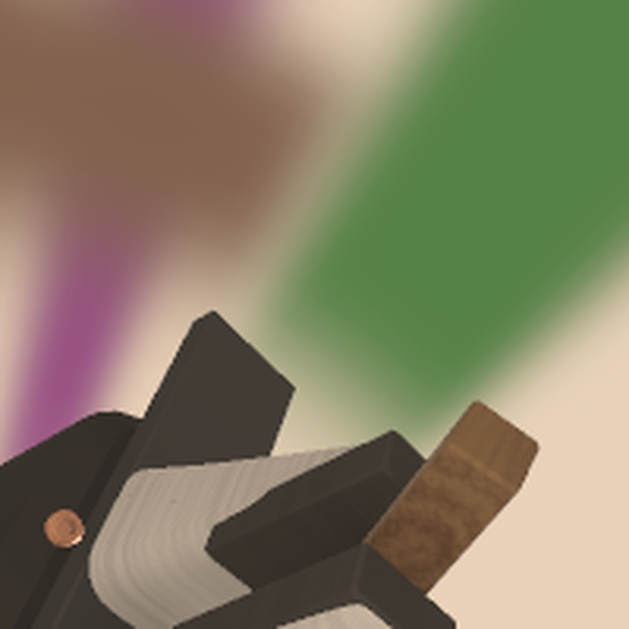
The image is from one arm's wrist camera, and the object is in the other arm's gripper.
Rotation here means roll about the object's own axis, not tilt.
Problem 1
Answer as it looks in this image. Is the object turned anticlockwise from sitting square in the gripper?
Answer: No
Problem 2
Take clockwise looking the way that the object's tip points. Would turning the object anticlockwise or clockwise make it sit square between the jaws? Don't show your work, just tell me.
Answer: Clockwise
